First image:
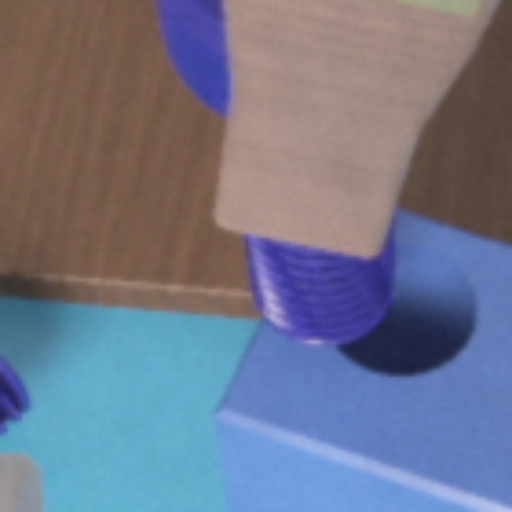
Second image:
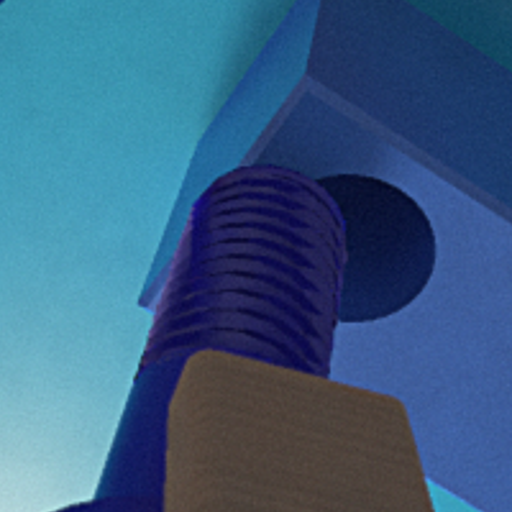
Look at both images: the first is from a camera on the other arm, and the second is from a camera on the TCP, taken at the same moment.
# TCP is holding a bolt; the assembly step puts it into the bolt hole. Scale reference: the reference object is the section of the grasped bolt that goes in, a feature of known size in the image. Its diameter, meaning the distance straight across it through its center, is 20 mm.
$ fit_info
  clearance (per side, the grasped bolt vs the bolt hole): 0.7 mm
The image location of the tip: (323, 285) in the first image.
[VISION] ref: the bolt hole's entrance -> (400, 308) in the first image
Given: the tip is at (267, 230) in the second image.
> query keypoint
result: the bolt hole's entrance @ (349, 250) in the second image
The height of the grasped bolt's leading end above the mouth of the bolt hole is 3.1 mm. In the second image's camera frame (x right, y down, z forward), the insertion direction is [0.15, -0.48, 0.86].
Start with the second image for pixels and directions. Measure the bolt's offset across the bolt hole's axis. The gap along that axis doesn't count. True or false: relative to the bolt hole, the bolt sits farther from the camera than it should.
False

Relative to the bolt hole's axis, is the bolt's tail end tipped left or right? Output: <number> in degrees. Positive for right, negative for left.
-0.7

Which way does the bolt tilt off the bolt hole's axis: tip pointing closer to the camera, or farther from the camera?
Closer

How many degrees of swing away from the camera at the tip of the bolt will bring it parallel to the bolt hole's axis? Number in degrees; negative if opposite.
3.9

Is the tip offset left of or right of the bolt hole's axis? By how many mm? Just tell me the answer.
Left, 10 mm
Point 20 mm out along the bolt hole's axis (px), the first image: (402, 227)
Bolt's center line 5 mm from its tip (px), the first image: (322, 267)
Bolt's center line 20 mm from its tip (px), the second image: (245, 328)
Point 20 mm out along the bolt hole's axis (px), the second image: (341, 339)
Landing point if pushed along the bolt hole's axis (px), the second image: (270, 218)
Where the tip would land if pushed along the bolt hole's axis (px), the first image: (323, 297)
